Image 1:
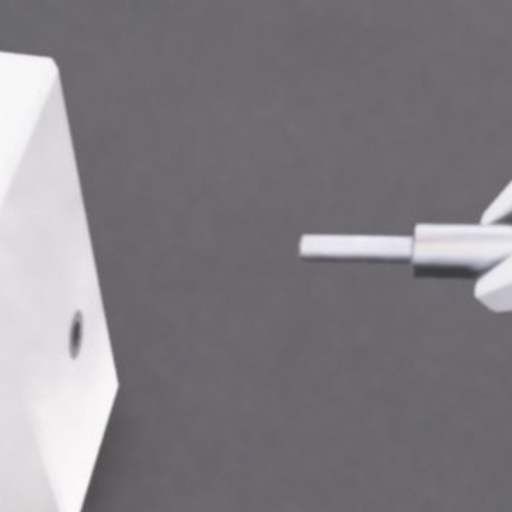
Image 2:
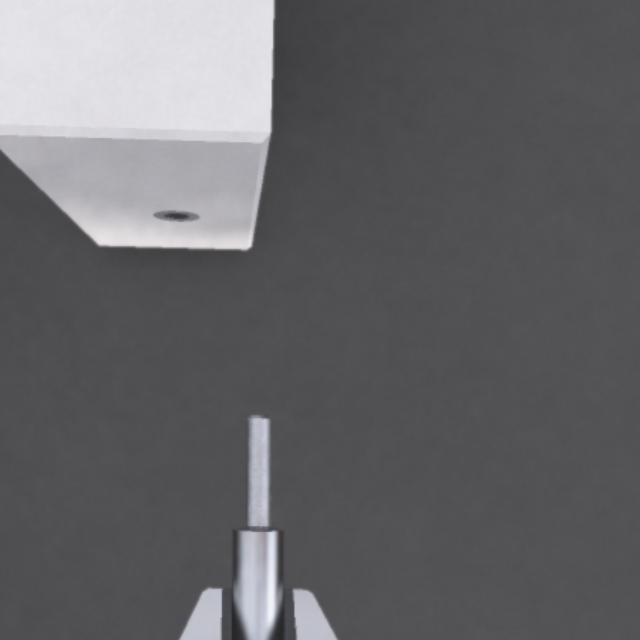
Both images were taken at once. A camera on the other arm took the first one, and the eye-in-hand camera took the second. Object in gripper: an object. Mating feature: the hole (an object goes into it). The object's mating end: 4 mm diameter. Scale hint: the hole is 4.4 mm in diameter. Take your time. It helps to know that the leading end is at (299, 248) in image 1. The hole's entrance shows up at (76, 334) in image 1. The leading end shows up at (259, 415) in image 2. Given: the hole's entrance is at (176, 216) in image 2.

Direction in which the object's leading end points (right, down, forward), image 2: [0.01, -0.99, 0.10]
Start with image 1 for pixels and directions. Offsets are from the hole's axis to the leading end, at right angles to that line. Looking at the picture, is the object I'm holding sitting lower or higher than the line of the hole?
higher
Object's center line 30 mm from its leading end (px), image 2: (257, 607)
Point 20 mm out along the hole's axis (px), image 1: (197, 352)
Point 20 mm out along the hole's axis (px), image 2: (174, 331)
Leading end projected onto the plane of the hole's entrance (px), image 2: (264, 203)
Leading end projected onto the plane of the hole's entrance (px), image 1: (90, 220)
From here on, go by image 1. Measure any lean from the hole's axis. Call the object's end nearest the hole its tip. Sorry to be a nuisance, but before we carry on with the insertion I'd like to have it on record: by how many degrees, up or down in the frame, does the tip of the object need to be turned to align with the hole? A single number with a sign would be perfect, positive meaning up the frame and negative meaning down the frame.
+6°
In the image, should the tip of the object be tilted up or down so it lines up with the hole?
up
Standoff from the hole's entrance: 34 mm
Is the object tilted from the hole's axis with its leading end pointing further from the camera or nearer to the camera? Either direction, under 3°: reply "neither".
Further
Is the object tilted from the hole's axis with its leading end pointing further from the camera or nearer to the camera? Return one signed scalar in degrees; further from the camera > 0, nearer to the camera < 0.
6
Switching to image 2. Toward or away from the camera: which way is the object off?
Toward the camera
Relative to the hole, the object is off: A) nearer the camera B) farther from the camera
A
